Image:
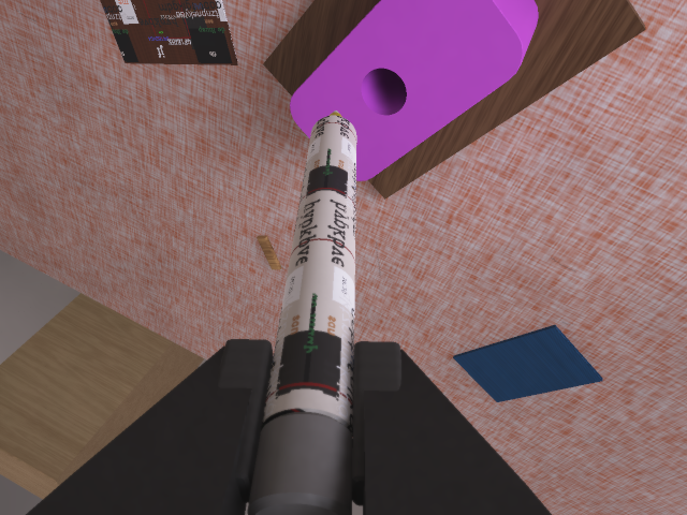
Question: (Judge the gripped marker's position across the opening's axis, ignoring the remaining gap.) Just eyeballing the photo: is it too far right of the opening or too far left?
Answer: It's too far left.
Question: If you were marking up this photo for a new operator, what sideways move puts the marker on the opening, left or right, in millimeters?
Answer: Right, 6 mm
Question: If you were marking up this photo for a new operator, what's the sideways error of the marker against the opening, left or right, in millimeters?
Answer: Left, 6 mm
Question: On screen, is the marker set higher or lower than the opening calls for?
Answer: higher
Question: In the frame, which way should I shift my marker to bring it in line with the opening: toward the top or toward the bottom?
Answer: bottom
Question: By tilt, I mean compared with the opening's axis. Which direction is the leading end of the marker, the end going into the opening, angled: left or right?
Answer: left
